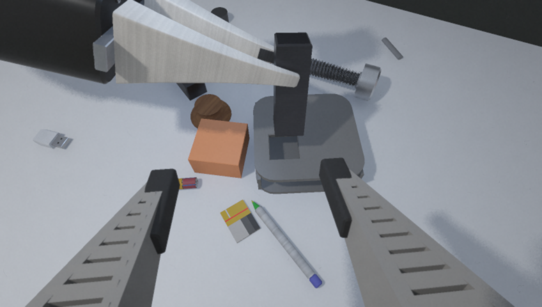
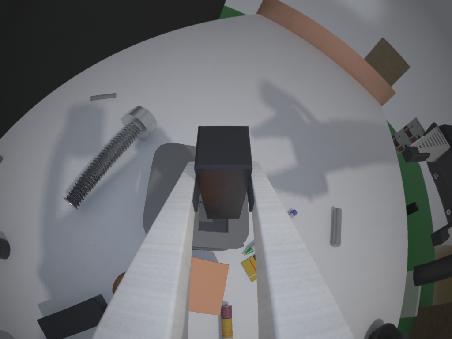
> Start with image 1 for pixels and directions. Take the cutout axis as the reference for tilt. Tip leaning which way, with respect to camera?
Toward the camera.

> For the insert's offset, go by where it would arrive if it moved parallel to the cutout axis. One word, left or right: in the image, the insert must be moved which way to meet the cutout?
left

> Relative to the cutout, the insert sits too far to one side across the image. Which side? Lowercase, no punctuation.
right

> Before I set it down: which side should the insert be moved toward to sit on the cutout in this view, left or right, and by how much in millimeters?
Left, 2.2 millimeters
